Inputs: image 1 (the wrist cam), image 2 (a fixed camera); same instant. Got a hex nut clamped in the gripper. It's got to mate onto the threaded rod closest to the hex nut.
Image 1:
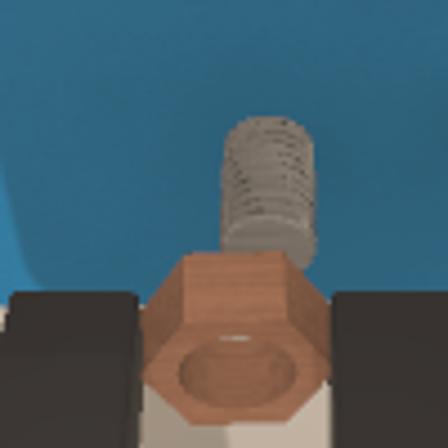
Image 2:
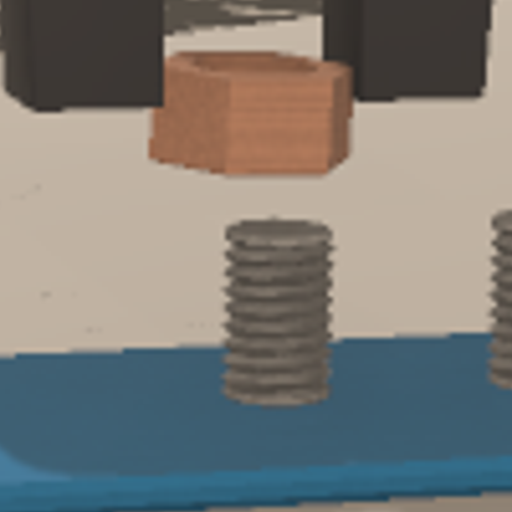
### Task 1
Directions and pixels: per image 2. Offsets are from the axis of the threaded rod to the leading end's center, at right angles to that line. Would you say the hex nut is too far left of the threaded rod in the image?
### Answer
Yes
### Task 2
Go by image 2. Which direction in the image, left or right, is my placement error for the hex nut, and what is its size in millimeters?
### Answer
Left, 2.2 mm
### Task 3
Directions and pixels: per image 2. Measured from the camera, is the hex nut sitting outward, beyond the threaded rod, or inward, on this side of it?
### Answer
Inward
